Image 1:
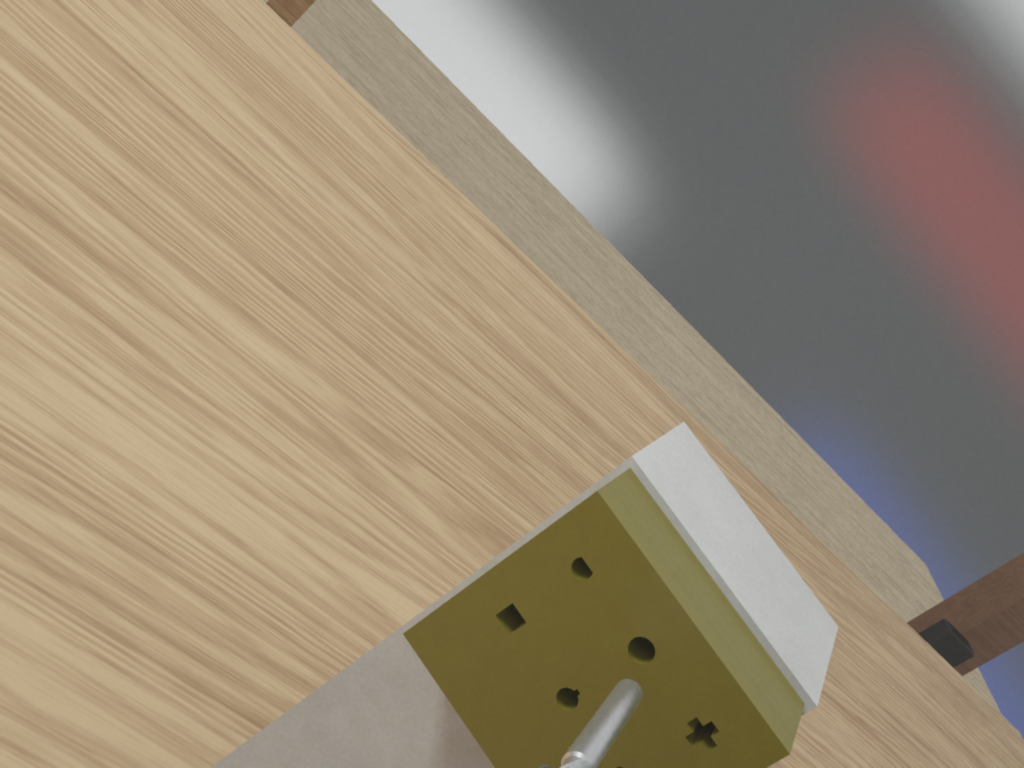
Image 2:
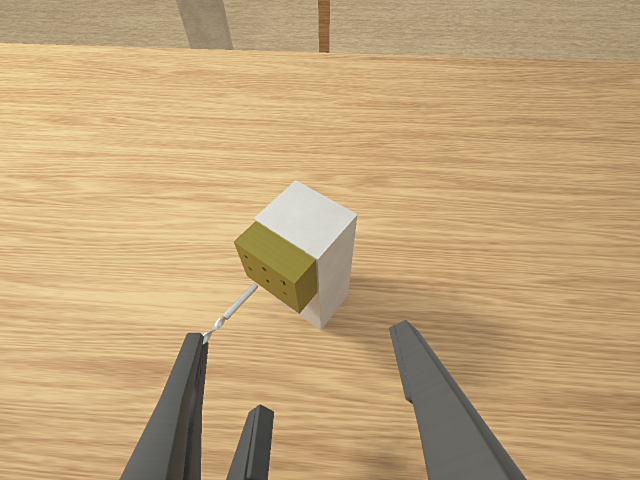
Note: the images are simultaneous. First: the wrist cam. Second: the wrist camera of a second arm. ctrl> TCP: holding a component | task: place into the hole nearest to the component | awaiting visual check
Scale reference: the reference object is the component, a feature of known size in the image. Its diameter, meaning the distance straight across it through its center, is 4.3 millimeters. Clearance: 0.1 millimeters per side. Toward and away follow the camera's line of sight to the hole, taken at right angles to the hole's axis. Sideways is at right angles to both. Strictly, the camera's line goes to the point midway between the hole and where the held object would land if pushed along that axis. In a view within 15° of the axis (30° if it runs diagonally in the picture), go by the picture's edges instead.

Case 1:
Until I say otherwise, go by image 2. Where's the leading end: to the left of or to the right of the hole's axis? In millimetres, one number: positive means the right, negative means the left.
+2.6
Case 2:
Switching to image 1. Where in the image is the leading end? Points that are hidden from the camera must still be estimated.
[629, 691]
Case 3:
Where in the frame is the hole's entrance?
[641, 650]
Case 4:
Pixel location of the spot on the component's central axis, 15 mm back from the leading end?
[601, 732]
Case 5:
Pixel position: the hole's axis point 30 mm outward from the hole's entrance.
[585, 725]
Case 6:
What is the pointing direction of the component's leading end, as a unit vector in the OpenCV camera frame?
[0.36, -0.11, 0.93]
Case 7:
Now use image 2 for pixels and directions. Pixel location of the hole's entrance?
[264, 269]
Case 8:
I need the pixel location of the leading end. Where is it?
[255, 285]
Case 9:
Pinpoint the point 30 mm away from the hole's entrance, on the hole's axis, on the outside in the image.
[230, 305]
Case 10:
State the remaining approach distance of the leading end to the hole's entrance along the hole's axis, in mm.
11.0 mm
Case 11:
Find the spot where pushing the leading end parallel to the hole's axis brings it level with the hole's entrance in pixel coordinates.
[267, 272]
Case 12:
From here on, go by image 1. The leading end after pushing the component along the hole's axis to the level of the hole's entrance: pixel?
[647, 666]
